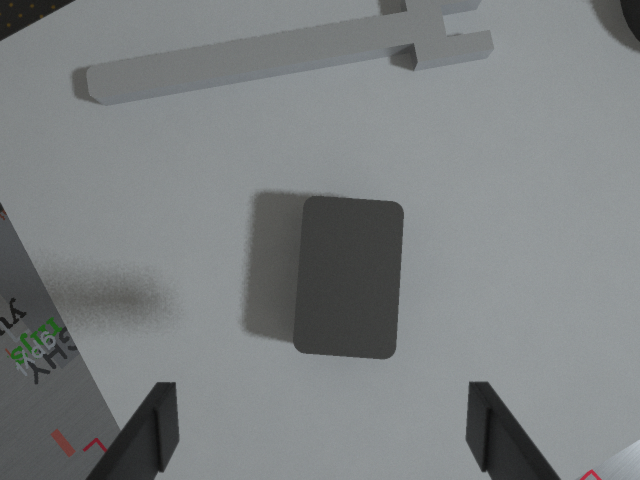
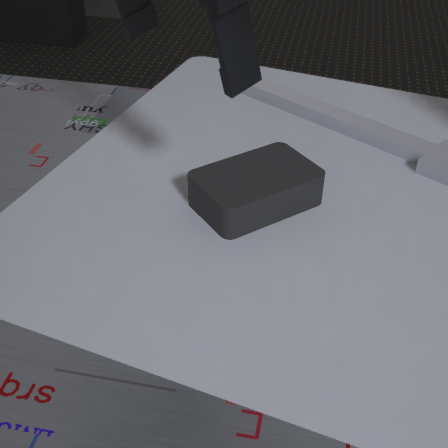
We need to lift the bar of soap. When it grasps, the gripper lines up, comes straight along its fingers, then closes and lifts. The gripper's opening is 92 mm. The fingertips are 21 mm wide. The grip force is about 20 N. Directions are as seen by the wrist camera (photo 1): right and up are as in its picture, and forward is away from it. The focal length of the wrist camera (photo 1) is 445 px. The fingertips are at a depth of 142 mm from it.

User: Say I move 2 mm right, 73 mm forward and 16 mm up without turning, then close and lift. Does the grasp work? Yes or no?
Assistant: No

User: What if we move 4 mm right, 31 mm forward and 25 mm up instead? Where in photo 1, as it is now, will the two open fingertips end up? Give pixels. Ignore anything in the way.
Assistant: [214, 315] and [451, 315]

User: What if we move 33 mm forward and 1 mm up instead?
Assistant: [205, 375] and [438, 374]

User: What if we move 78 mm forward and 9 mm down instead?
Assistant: [228, 369] and [414, 368]
